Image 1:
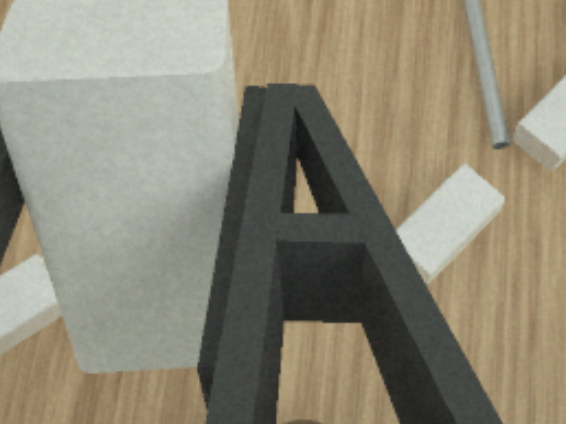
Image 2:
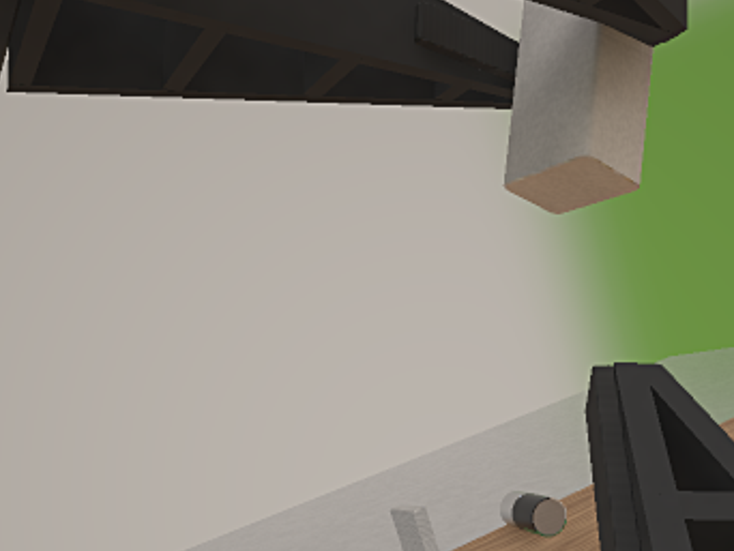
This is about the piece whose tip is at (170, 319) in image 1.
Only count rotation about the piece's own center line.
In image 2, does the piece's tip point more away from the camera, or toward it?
toward

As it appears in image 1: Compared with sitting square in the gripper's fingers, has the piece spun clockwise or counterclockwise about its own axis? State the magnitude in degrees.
counterclockwise, 7°

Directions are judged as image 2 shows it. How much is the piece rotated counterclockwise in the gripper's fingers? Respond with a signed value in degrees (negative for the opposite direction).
-7

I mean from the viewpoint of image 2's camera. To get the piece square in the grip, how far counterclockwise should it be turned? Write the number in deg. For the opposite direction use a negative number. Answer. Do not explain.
7

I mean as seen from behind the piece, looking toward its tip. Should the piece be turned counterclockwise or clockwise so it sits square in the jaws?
clockwise
